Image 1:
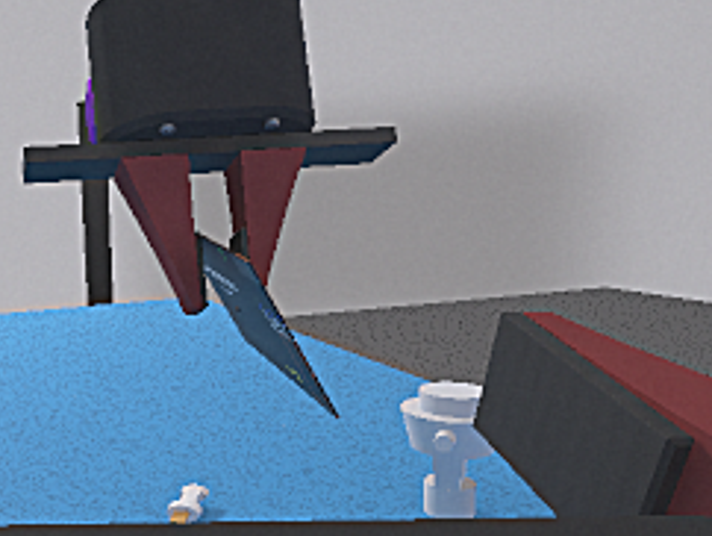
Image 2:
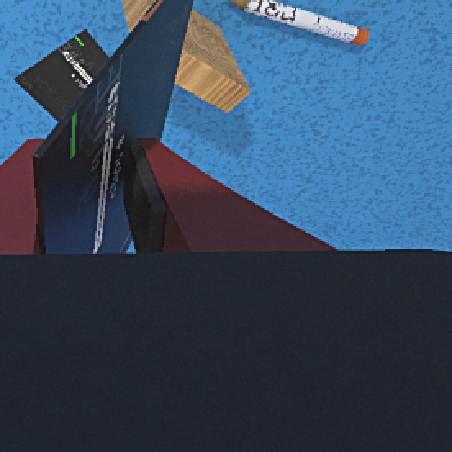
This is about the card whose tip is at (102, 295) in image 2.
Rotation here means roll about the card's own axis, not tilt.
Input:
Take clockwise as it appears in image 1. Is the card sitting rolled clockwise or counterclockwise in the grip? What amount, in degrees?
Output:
Counterclockwise, 29.8°
